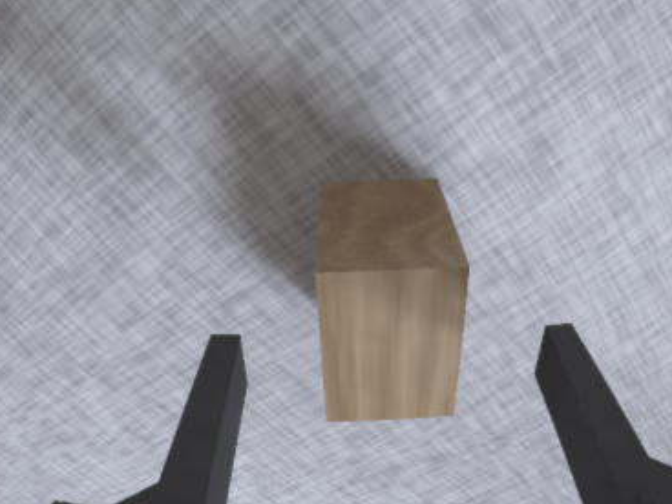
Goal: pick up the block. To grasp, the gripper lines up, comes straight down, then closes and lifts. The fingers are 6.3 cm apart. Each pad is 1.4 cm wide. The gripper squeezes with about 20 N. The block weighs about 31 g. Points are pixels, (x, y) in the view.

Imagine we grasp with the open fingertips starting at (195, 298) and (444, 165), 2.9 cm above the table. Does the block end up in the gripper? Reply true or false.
false
